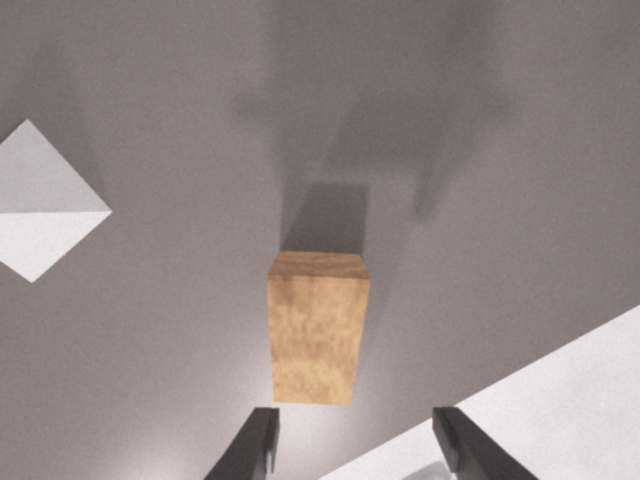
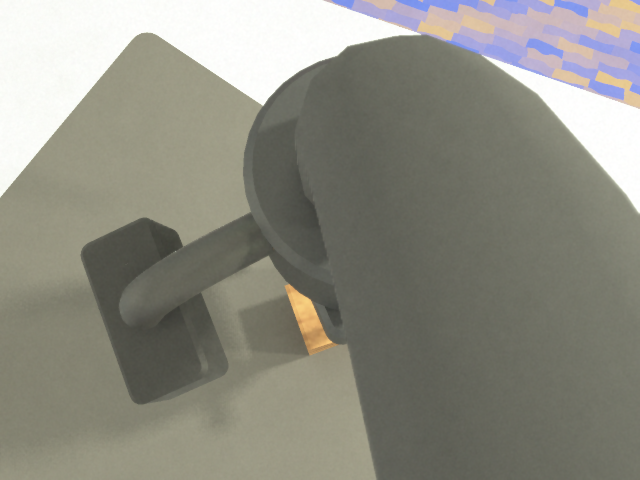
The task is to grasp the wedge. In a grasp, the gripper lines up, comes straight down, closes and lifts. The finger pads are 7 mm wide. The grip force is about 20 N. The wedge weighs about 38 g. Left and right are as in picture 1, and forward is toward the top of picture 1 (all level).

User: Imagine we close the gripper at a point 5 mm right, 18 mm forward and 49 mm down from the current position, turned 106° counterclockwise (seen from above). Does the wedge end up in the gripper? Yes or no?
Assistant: No
